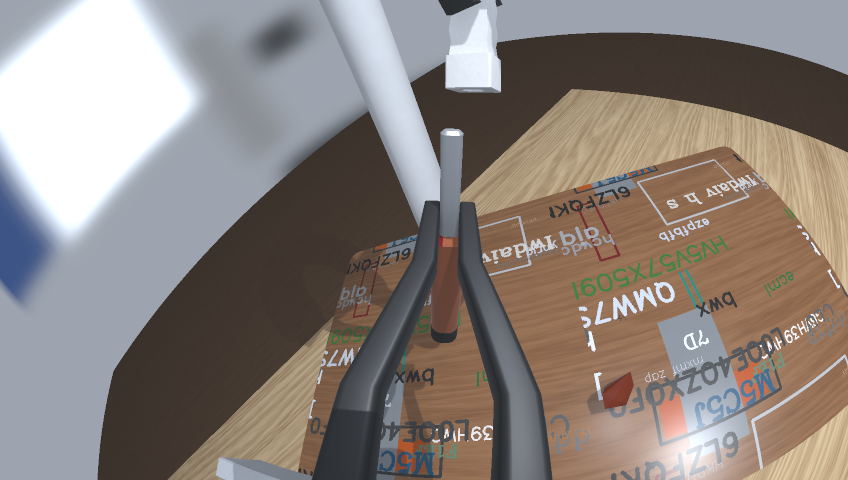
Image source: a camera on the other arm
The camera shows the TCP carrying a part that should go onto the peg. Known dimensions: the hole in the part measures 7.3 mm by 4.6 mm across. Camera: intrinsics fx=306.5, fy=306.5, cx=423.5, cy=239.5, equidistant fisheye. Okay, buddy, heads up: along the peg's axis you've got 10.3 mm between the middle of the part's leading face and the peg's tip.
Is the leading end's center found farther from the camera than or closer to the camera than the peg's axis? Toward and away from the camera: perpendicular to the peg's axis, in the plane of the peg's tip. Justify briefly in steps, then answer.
Leading end at (473, 90), peg at (451, 129)
Gap along the axis ≈ 10.3 mm
Pushed straight on, it lands at (472, 120)
Its miss has a component of 10.2 px farther from the camera
Scale that way ≈ 1.15 px/mm
Offset = 10.2 / 1.15 = 8.9 mm
So: Farther
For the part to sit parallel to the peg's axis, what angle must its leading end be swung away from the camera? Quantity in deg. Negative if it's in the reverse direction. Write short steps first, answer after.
If it were straight, the part would be seen about 75° from end-on
It's seen about 97° from end-on
Its rear end leans 97 - 75 = 22° farther from the camera, so its leading end points closer to the camera
So: 22
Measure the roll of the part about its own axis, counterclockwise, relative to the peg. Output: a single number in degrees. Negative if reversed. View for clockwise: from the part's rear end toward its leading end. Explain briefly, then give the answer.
Across its leading end, its midline runs from (452, 90) to (496, 90)
Matched to the peg, that would run from (450, 89) to (497, 91)
So it's rolled about 24° clockwise
So: -24
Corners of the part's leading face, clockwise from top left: (444, 88), (490, 87), (501, 93), (459, 92)
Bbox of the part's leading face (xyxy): [444, 87, 501, 93]
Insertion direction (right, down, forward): [0.02, 0.74, 0.68]
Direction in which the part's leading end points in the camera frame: [-0.01, 0.93, 0.36]
